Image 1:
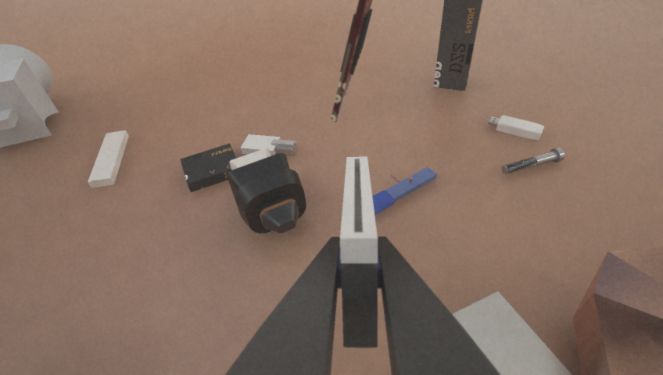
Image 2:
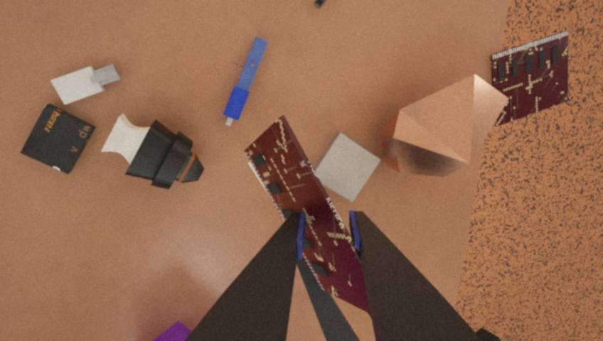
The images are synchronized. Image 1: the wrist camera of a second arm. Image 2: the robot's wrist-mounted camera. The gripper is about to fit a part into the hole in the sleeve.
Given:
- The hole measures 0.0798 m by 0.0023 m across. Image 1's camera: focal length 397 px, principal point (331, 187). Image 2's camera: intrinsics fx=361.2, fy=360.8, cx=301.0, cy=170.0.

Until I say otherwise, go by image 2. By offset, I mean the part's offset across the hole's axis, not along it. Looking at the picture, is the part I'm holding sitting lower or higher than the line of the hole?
higher
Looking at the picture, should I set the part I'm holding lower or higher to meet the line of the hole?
lower
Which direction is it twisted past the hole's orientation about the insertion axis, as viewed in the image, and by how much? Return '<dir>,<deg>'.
clockwise,3
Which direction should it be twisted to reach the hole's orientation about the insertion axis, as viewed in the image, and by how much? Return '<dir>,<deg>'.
counterclockwise,3
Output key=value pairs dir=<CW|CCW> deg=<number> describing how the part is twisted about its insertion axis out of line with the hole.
dir=CW deg=3
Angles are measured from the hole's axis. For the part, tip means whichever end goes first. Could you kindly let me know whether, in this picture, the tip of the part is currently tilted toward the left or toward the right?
The tip is tilted toward the left.
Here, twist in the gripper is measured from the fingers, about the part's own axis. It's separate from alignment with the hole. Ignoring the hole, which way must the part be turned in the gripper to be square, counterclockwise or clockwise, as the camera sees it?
It must be turned clockwise in the gripper.
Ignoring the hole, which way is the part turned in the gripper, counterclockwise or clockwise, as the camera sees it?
It's turned counterclockwise in the gripper.
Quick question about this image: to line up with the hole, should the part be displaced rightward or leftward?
It should be displaced rightward.
